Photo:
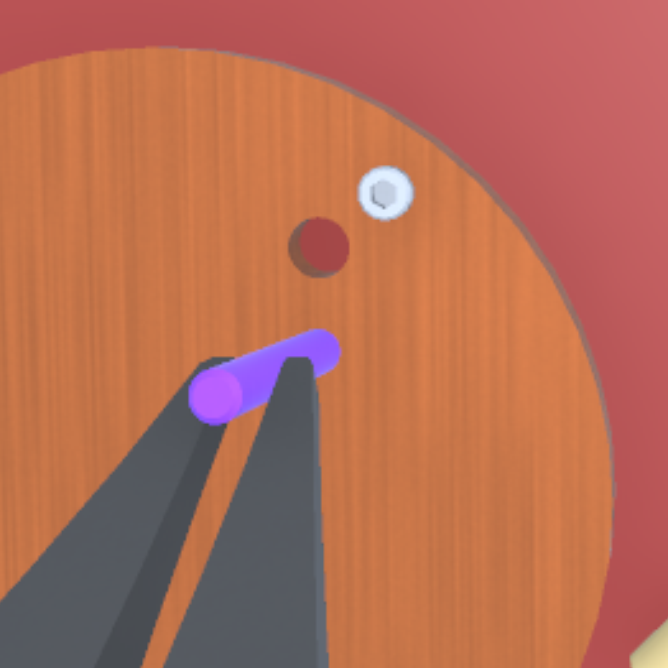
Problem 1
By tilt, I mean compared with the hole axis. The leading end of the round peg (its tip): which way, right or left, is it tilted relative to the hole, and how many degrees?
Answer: Right, 2°
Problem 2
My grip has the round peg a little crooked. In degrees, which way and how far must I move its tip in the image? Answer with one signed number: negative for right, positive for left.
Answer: 2°
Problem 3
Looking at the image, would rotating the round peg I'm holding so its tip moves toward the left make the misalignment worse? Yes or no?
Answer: No
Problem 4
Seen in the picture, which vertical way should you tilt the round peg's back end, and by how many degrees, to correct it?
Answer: Down, 5°
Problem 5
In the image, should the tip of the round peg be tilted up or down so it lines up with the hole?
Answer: up
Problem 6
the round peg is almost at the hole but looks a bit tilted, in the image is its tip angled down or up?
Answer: its tip is angled down.
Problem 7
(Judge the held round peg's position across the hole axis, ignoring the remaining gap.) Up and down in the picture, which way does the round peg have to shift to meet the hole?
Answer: Up
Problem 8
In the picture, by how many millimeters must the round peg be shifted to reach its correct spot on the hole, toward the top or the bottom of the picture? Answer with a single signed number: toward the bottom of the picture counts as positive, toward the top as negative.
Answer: -12 mm
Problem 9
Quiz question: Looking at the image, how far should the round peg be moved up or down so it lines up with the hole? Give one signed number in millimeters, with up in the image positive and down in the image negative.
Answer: +12 mm
